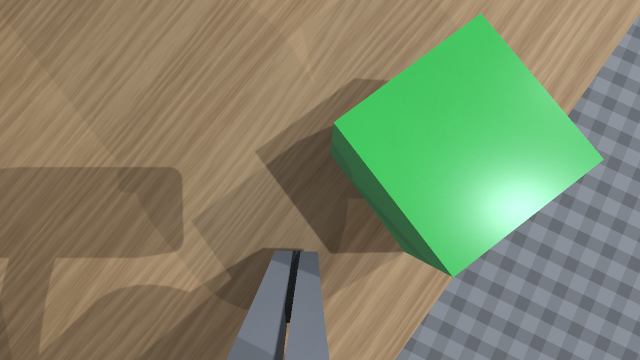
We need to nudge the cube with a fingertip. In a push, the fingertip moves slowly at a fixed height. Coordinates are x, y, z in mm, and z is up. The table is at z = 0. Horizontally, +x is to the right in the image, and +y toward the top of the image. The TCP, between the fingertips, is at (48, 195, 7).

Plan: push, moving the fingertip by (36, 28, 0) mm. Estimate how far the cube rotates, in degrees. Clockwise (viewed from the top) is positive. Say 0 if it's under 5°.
0

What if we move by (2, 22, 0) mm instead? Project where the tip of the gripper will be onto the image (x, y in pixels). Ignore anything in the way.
(302, 202)

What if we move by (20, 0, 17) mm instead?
(350, 265)
